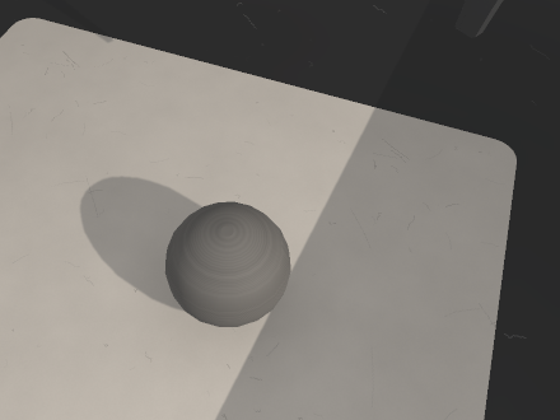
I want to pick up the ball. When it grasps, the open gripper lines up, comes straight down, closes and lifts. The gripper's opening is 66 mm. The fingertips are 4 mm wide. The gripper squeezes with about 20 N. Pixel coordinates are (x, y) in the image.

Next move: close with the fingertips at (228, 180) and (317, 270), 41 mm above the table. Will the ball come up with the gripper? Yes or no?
No
